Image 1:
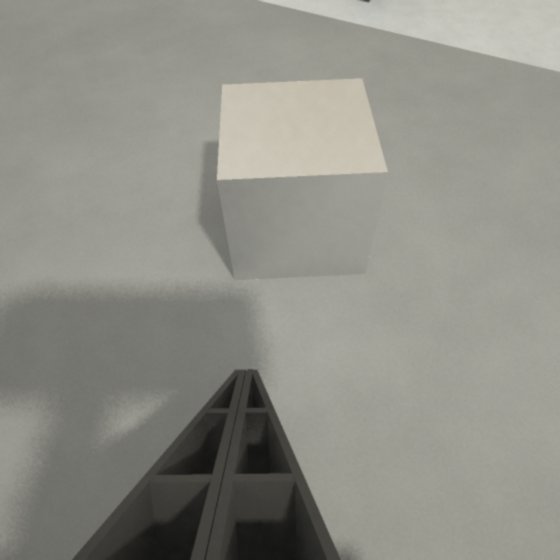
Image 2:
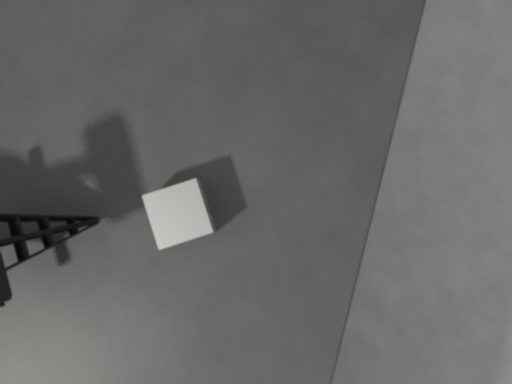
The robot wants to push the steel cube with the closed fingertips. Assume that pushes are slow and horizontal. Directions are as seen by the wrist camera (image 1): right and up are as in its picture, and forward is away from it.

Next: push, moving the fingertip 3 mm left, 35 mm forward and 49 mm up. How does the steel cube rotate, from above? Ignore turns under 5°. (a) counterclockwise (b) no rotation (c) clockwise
c

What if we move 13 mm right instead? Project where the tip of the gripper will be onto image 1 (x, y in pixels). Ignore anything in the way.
(302, 391)

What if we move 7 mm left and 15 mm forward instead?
(227, 377)
